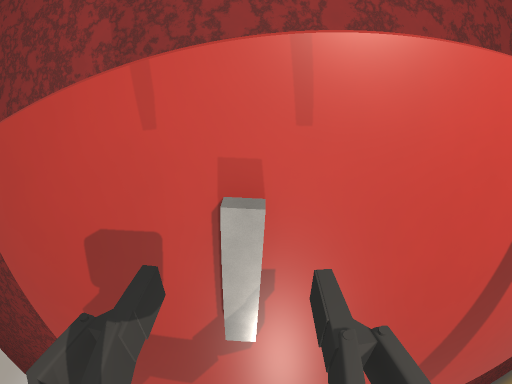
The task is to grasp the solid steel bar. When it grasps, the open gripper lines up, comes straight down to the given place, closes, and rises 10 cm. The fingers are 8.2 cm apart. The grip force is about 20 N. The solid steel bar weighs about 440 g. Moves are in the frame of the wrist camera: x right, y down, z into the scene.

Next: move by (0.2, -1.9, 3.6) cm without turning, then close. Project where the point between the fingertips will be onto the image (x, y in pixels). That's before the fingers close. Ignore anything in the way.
(242, 237)

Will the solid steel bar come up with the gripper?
Yes.

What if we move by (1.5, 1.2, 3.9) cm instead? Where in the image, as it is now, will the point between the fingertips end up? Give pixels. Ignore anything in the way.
(261, 280)

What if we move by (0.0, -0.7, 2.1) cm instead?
(236, 262)

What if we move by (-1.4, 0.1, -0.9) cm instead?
(206, 292)

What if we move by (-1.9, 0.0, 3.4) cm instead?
(210, 266)

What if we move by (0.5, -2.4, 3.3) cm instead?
(245, 232)

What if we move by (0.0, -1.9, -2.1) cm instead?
(230, 262)

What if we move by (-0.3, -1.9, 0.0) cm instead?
(228, 250)
